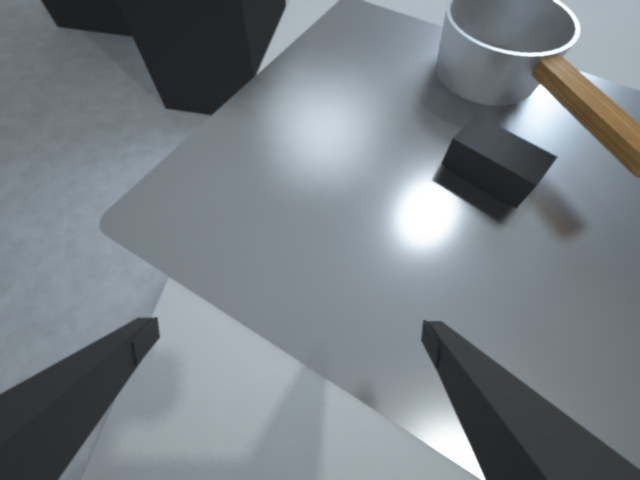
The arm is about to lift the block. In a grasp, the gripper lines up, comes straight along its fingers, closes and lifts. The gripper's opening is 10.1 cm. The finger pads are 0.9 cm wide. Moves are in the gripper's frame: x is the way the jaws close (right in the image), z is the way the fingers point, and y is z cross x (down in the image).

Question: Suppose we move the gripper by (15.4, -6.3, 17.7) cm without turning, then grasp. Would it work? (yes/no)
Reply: yes

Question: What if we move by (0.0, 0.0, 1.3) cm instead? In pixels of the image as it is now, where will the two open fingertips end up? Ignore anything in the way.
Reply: (172, 311) and (413, 314)

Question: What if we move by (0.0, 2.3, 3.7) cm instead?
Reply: (197, 329) and (396, 331)

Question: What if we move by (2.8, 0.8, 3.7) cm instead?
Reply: (250, 305) and (454, 307)

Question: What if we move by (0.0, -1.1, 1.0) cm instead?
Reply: (166, 290) and (417, 293)

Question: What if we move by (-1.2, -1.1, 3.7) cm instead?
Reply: (166, 267) and (376, 269)

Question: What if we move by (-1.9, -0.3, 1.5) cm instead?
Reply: (128, 301) and (368, 304)
